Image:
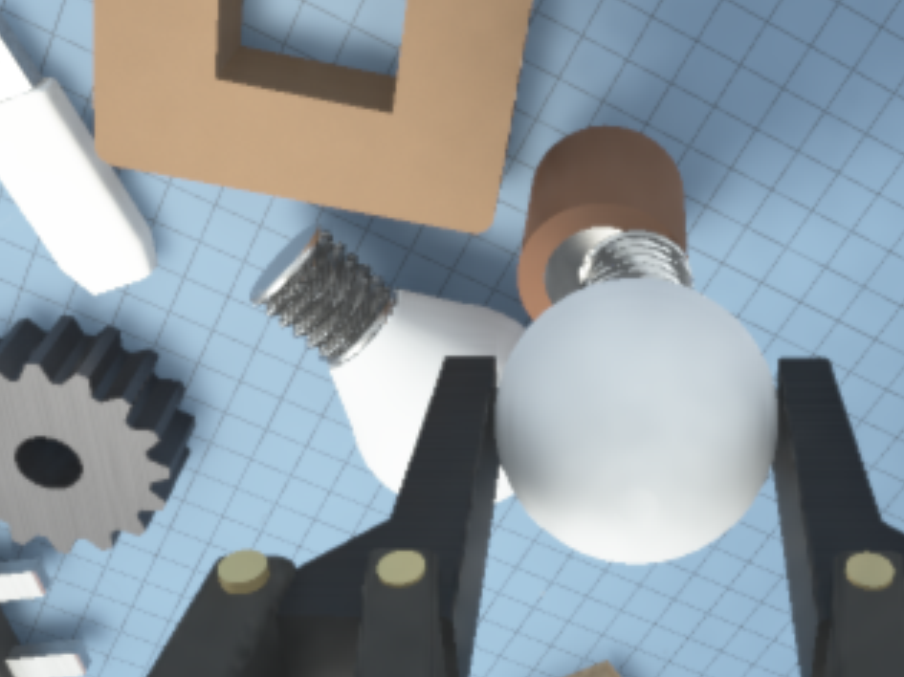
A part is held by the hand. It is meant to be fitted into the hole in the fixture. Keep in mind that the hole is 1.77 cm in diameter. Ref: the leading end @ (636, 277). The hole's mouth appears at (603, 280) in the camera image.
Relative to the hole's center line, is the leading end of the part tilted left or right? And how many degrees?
0°
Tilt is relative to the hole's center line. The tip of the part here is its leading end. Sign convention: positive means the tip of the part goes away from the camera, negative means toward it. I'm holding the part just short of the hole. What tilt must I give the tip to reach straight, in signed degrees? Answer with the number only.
-2
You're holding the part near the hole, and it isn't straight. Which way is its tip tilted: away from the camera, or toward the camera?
away
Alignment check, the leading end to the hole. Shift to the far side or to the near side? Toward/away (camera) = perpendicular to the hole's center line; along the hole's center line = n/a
far side
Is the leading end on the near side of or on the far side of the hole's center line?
near side
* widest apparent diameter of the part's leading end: 103 px
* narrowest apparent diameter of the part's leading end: 91 px
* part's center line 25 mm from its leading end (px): (636, 365)
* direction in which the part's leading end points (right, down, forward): [0.00, -0.50, 0.87]
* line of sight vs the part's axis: 28°
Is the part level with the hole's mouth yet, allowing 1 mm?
yes
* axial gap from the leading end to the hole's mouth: 0.4 mm
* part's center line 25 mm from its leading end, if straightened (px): (636, 371)
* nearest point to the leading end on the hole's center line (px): (603, 281)
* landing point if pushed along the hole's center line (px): (636, 276)
